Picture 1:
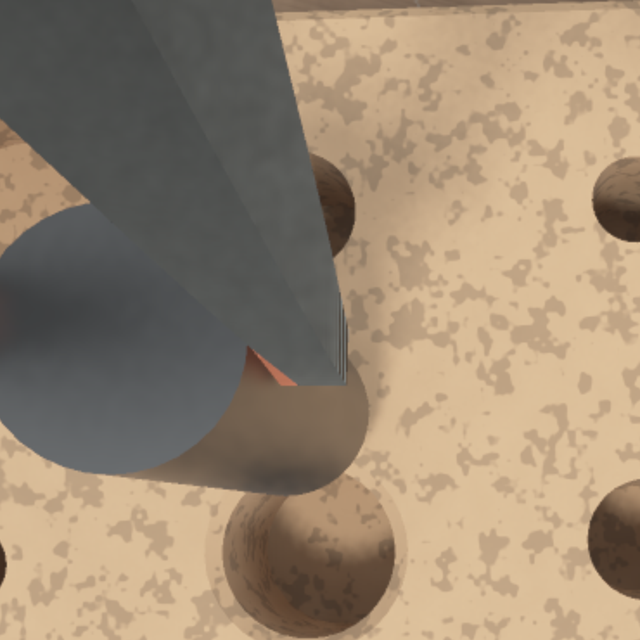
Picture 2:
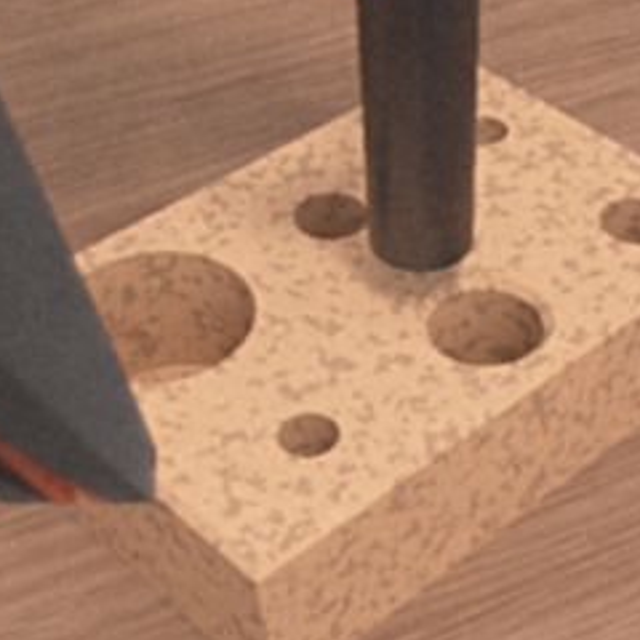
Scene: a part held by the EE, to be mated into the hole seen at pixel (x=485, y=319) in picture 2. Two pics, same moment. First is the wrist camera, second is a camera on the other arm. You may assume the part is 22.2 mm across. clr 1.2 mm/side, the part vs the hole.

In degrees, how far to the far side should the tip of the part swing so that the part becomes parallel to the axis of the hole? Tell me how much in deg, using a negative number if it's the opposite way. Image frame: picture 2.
0
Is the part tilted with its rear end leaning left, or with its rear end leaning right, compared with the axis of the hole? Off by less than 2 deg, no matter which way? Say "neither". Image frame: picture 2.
neither
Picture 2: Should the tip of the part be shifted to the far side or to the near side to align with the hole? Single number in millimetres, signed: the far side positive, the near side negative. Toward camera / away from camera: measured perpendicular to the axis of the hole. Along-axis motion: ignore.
-13
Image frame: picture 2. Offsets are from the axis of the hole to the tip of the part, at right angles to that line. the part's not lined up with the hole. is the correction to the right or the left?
to the right
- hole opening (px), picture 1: (306, 552)
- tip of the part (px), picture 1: (286, 413)
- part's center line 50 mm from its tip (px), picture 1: (185, 370)
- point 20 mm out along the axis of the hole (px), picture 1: (277, 554)
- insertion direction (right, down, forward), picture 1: [-0.01, 0.02, 1.00]
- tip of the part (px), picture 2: (421, 238)
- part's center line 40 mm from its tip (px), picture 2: (418, 57)
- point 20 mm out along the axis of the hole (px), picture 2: (488, 239)
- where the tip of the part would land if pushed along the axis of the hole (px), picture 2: (422, 277)
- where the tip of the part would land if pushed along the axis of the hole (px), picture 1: (300, 419)
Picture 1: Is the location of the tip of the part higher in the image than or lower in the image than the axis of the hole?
higher
